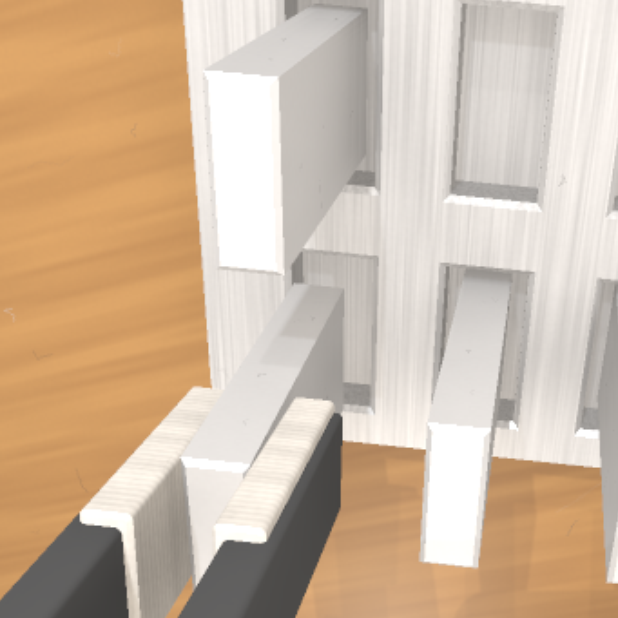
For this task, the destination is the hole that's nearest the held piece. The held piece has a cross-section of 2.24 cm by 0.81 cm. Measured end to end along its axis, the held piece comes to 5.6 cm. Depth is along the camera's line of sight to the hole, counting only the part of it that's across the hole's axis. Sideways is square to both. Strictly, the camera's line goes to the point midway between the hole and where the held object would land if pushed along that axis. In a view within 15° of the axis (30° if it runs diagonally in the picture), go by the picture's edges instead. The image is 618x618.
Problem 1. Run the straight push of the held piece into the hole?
Yes. It's lined up and straight, so guide it straight in.

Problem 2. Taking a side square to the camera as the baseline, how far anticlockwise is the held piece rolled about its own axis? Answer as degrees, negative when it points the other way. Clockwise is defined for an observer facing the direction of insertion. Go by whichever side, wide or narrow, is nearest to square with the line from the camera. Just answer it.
24

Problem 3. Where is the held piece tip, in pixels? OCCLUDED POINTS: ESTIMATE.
(320, 346)

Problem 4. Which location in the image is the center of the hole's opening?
(330, 334)

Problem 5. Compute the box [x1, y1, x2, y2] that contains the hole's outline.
[289, 253, 372, 409]

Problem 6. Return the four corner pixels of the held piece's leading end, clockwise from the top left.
(299, 286), (340, 290), (339, 402), (302, 398)

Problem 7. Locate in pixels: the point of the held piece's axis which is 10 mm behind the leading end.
(306, 372)

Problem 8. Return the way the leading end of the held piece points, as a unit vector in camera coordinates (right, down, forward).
[0.08, -0.51, 0.86]

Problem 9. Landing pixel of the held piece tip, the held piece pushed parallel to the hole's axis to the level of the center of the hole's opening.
(327, 333)

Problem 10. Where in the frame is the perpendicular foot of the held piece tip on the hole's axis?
(324, 347)

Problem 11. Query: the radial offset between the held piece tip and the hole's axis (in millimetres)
0.7
